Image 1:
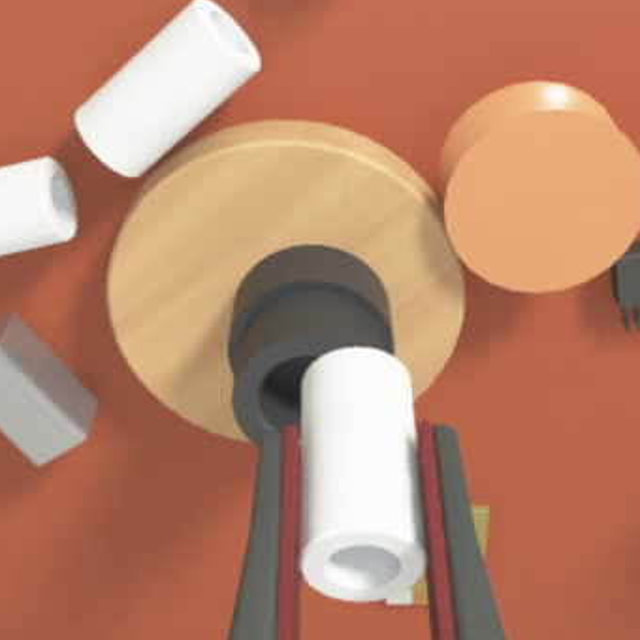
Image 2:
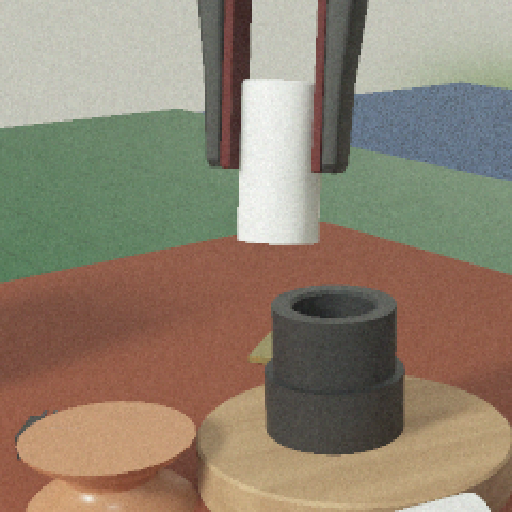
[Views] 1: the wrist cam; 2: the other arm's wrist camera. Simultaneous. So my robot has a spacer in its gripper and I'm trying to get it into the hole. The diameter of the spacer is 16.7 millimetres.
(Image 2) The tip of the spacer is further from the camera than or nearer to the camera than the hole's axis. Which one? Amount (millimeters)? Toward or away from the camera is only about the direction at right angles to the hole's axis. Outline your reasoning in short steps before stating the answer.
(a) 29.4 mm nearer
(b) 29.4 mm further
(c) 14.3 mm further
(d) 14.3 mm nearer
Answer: Image 2: tip at (278, 240), hole at (334, 303)
Image 1: tip at (356, 386), hole at (310, 402)
Let g be the gap along the axis, d the offset away from image 2's camera, and s the offset to the right in image 2
s ≈ -11.8 mm
In image 2 it looks 13.0 mm out along the axis: 0.95 g + 0.31 d + 0.01 s = 13.0
In image 1 it looks -2.5 mm out along the axis: 0.6 g + 0.76 d + 0.23 s = -2.5
Solving: g = 18.5 mm, d = -14.3 mm
Final answer: d
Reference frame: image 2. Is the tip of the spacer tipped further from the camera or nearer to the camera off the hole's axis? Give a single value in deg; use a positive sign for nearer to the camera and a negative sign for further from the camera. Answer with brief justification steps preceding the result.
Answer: If it were straight, the spacer would be seen about 75° from end-on
It's seen about 85° from end-on
Its rear end leans 85 - 75 = 10° further from the camera, so its tip points nearer to the camera
Final answer: 10
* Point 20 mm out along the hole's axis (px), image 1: (309, 478)
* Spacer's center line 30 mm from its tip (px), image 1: (362, 554)
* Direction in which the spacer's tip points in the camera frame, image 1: [0.00, -0.63, 0.78]
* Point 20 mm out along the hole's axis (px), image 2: (333, 216)
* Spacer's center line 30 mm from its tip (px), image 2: (283, 92)
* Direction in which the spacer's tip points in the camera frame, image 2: [-0.05, 0.99, 0.15]
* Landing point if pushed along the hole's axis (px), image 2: (280, 325)
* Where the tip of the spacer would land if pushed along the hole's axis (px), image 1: (352, 321)
